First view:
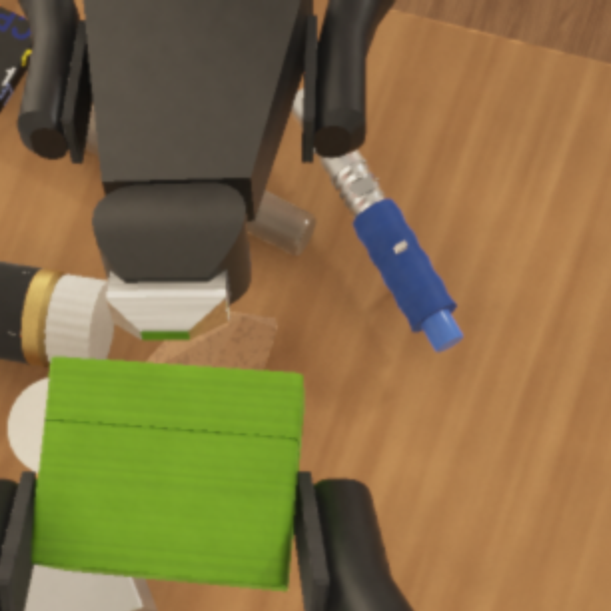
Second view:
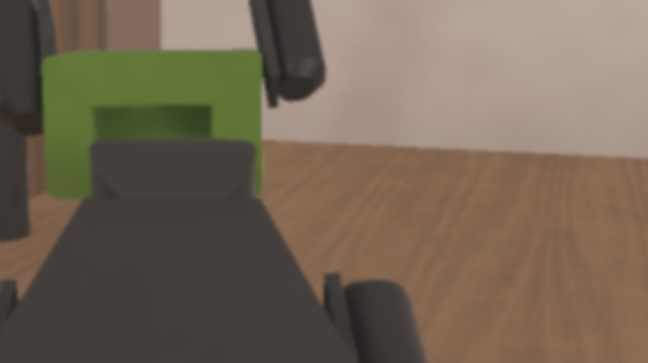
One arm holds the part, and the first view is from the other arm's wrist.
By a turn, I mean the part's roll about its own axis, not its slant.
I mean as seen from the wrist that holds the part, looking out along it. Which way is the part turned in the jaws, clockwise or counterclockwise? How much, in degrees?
2 deg clockwise
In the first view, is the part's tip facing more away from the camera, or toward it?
Toward
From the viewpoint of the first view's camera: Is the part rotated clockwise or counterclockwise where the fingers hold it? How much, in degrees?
2 deg counterclockwise
